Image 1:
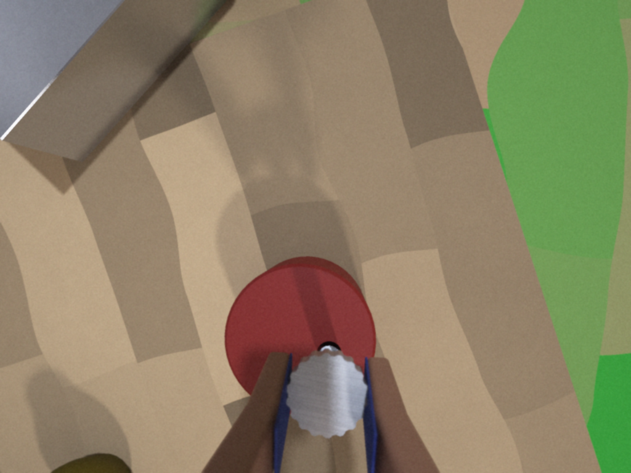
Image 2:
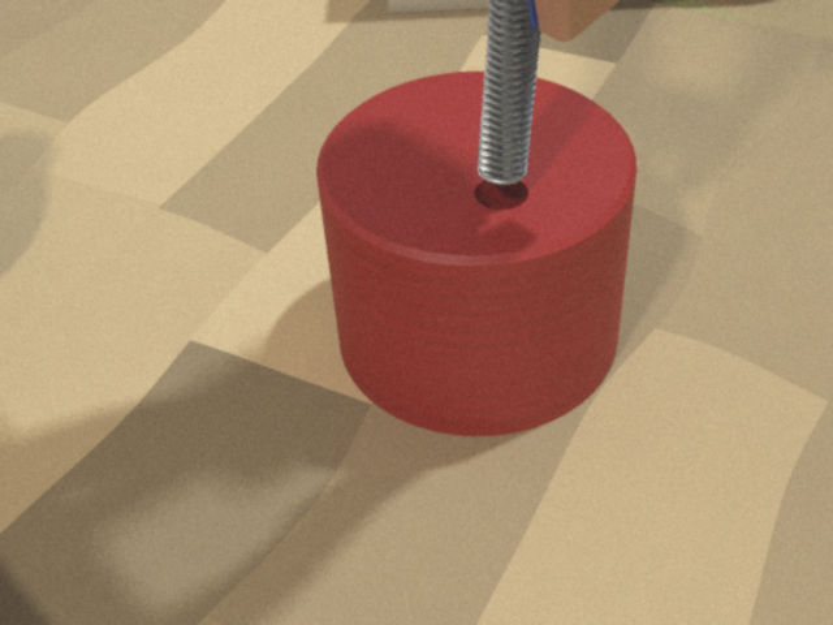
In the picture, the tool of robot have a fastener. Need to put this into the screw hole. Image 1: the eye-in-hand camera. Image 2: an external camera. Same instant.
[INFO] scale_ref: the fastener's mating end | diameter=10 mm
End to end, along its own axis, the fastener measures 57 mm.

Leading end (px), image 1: (329, 357)
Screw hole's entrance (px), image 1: (329, 353)
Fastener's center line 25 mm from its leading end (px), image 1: (328, 370)
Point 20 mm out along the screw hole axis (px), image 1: (328, 368)
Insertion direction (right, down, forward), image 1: [0.04, -0.02, 1.00]
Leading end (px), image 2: (501, 171)
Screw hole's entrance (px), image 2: (501, 192)
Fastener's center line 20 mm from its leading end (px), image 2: (509, 80)
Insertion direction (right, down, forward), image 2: [0.05, 0.72, 0.70]
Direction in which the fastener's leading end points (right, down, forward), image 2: [-0.03, 0.77, 0.64]
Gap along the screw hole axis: 0.0053 m
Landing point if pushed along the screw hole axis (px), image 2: (501, 193)
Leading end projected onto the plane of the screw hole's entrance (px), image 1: (329, 353)
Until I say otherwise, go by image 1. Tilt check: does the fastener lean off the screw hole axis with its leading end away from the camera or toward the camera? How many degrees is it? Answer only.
6° away
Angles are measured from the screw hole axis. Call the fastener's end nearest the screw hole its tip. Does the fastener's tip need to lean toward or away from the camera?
It needs to lean toward the camera.
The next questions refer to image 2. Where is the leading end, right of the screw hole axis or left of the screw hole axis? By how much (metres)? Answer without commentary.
0.0000 m
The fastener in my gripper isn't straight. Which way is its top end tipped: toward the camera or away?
Away from the camera.
